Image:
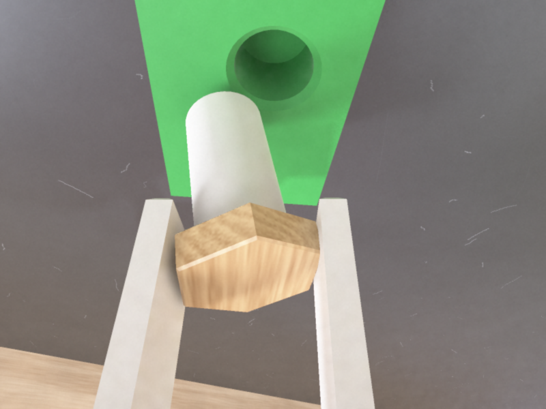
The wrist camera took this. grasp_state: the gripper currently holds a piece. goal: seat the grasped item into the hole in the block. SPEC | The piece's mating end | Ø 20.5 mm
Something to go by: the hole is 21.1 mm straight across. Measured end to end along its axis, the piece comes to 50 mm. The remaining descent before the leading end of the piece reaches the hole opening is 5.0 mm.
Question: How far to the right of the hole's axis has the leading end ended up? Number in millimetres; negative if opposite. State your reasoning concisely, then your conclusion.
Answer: Leading end at (223, 118), hole at (273, 72)
Gap along the axis ≈ 5.0 mm
Pushed straight in, it lands at (224, 107)
Its miss has a component of 46.4 px left
Scale that way ≈ 3.66 px/mm
Offset = 46.4 / 3.66 = 12.7 mm
Final answer: -12.7

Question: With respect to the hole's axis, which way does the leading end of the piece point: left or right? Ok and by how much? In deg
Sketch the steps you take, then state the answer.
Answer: Leading end at (223, 118)
50 mm back along its center line: (250, 280)
If it were straight, that would be at (201, 285)
The difference has a component of 48.8 px right
At about 5.05 px/mm, that's 48.8 / 5.05 = 9.7 mm
Its rear end leans asin(9.7 / 50) = 11° that way, so its leading end points left
Final answer: Left, 11°

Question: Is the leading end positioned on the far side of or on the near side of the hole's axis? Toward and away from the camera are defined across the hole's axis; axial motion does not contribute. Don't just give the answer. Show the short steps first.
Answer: Leading end at (223, 118), hole at (273, 72)
Gap along the axis ≈ 5.0 mm
Pushed straight in, it lands at (224, 107)
Its miss has a component of 39.0 px to the far side
Scale that way ≈ 3.06 px/mm
Offset = 39.0 / 3.06 = 12.7 mm
Final answer: Far side

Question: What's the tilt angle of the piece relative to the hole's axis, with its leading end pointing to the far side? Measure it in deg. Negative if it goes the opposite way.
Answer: 2

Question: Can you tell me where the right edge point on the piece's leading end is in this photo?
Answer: (252, 117)

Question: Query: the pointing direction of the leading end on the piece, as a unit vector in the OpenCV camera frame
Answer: [-0.19, -0.79, 0.59]

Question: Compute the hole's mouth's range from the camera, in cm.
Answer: 10.4 cm

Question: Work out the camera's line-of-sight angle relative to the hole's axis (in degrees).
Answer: 34°

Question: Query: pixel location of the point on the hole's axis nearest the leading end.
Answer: (273, 84)
